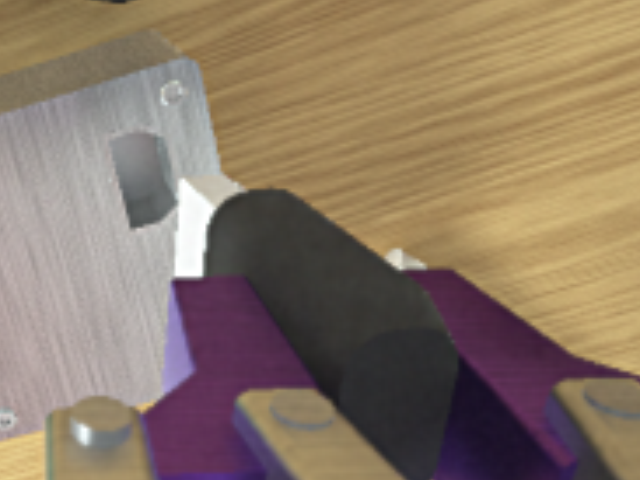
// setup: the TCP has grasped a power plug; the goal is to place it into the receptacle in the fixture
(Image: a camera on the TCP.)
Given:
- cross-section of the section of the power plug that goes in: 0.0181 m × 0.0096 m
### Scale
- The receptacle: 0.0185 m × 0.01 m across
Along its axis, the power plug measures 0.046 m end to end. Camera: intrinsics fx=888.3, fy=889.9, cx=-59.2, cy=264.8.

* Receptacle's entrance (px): x=145, y=178
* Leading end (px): x=210, y=238
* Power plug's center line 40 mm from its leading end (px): x=358, y=391
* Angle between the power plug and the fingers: 5 degrees
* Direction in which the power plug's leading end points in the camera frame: [-0.07, -0.39, 0.92]
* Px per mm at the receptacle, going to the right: 5.4
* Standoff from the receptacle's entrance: 0.044 m
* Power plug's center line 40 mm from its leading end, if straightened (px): x=321, y=397
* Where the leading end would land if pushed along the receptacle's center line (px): x=147, y=146
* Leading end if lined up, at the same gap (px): x=207, y=278

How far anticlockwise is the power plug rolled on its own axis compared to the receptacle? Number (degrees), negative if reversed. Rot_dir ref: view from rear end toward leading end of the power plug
-16

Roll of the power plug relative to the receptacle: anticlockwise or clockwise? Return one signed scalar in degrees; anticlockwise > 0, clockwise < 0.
-16

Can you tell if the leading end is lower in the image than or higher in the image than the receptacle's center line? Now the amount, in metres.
Higher, 0.006 m

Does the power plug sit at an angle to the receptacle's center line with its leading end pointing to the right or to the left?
Left

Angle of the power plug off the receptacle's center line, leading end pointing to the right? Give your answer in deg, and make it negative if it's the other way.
-5
